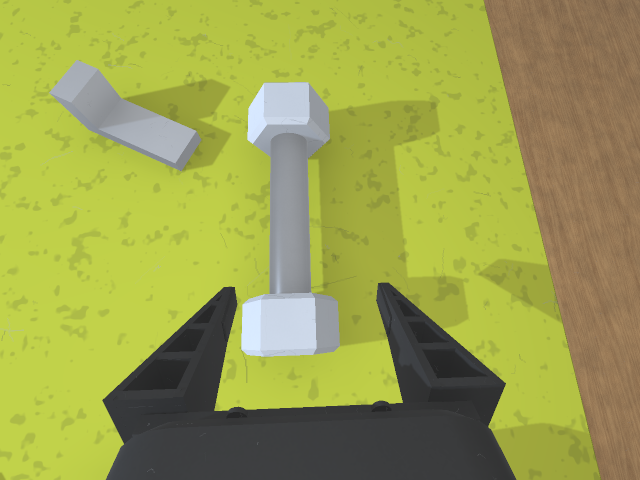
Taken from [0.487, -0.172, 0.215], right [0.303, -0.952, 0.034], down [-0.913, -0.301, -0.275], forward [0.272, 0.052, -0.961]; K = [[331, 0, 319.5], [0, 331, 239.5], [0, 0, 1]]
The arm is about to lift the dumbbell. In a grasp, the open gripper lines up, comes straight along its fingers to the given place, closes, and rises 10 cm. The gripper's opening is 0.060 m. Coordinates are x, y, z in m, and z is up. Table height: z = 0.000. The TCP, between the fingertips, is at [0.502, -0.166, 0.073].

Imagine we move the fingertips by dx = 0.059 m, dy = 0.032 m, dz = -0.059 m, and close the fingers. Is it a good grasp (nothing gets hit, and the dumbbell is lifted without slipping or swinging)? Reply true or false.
true

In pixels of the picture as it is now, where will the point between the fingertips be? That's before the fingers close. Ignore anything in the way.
[289, 202]
